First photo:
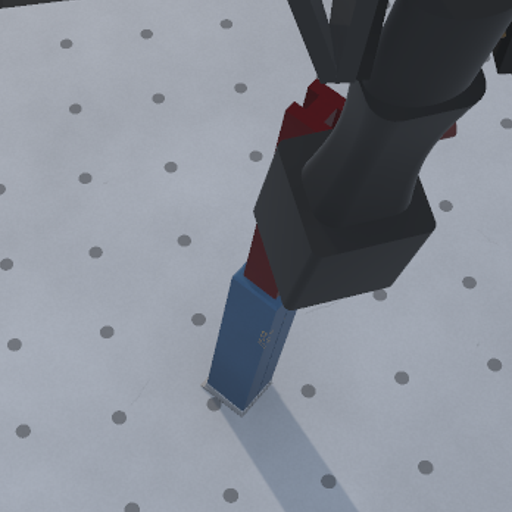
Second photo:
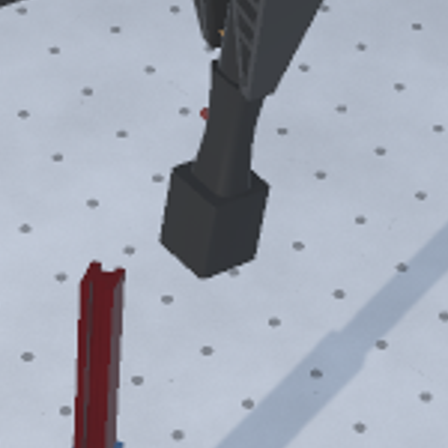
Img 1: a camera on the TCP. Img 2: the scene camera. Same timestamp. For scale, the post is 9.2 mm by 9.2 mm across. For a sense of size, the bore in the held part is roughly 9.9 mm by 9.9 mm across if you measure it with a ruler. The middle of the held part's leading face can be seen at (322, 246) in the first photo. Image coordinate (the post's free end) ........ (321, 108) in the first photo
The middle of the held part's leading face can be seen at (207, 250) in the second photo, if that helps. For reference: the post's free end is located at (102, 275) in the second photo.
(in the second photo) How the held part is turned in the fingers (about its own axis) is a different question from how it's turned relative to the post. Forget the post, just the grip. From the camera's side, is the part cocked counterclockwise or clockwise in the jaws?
counterclockwise
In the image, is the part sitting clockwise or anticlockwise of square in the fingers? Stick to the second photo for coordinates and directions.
anticlockwise
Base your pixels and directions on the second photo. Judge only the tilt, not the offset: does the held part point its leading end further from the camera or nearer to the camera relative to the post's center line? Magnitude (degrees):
3.9° nearer
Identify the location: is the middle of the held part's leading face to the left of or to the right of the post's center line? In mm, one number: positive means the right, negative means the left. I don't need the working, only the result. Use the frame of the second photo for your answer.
27
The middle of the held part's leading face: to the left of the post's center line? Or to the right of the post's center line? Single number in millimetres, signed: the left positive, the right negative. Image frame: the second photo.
-27
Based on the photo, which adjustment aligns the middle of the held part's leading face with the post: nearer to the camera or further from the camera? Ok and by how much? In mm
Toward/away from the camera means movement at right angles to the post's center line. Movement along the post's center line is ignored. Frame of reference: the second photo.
10 mm nearer
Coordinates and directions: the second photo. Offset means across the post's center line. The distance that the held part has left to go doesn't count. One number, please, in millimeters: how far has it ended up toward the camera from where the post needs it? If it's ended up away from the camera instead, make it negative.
-10 mm
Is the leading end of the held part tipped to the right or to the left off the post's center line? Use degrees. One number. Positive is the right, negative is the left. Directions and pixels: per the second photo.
-4.7
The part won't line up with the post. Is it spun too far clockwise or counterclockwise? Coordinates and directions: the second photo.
It's spun 34.0° too far clockwise.
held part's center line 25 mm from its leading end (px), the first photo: (357, 182)
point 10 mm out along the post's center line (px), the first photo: (331, 75)
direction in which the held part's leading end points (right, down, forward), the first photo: [-0.07, 0.33, 0.94]
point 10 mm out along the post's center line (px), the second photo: (104, 246)
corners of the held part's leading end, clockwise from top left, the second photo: (156, 241), (212, 220), (257, 259), (201, 281)
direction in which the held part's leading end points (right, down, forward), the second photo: [-0.20, 0.81, 0.55]
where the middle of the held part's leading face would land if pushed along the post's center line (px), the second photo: (206, 256)
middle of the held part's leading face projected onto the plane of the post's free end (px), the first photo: (320, 252)
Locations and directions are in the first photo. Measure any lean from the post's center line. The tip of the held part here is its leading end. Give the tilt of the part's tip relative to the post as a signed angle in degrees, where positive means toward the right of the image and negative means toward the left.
-3.4°
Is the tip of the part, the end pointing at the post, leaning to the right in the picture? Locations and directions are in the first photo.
No
